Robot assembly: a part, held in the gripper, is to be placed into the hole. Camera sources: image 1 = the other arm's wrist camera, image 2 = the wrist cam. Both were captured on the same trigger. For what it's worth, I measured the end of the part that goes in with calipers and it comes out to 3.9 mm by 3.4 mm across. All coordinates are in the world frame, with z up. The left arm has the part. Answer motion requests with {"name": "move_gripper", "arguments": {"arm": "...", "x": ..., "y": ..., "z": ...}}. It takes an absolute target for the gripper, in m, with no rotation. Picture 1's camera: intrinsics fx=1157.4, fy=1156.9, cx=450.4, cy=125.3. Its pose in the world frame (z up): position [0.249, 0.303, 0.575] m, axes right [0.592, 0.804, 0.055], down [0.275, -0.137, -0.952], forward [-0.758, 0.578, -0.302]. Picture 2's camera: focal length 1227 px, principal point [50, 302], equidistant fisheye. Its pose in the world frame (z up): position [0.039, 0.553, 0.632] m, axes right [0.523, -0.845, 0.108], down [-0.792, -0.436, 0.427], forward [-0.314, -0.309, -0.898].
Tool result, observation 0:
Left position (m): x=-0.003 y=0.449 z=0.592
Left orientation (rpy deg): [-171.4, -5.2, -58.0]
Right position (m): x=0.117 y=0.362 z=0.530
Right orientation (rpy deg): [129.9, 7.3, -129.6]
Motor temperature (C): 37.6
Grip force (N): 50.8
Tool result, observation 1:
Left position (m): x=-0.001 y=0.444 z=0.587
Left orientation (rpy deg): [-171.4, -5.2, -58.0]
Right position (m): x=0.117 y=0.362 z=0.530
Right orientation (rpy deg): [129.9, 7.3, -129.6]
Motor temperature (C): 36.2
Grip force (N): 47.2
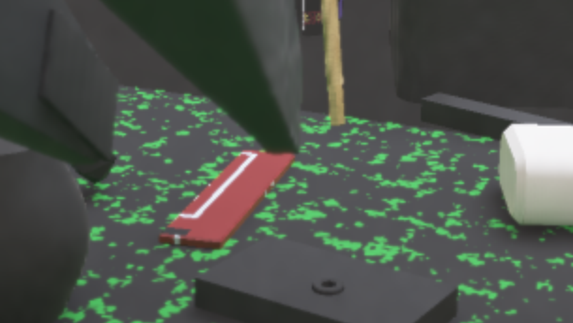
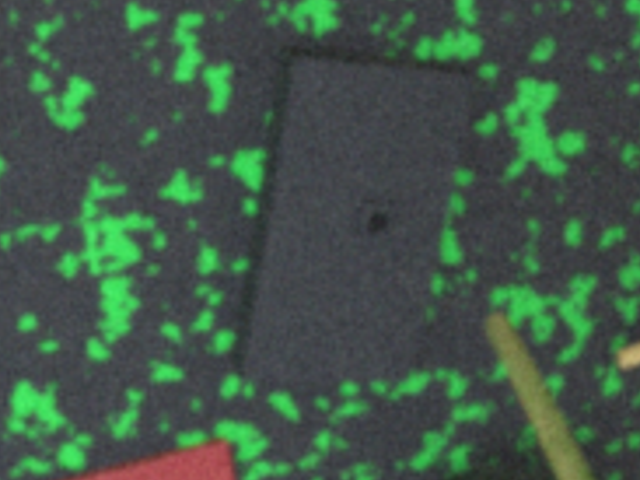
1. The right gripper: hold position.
{"name": "move_gripper", "arguments": {"arm": "right", "x": 0.117, "y": 0.362, "z": 0.530}}

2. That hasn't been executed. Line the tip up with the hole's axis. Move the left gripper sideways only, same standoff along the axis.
{"name": "move_gripper", "arguments": {"arm": "left", "x": -0.004, "y": 0.444, "z": 0.587}}
